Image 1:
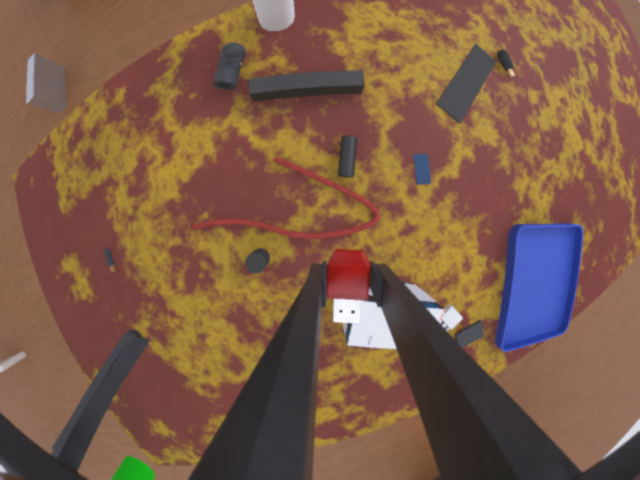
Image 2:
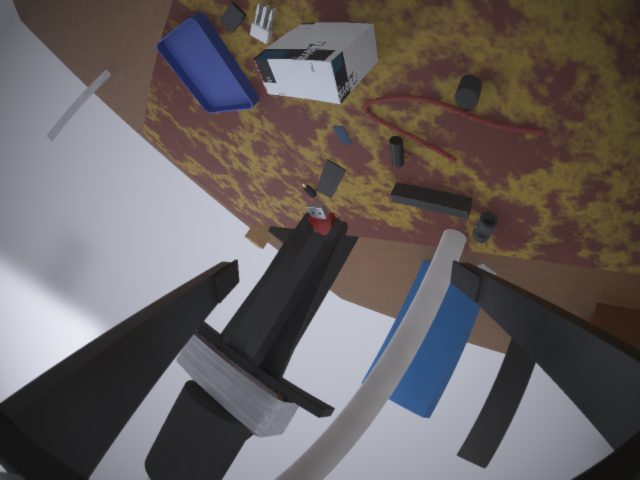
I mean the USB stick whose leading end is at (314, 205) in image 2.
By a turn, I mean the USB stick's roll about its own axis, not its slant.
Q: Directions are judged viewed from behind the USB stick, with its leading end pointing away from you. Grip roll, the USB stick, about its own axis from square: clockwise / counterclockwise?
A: Clockwise
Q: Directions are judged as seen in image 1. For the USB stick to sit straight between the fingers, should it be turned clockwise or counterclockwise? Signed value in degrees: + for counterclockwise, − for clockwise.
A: 8
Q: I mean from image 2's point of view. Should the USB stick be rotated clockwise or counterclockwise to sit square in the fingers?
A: Clockwise
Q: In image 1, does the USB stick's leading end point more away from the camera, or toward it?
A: Away
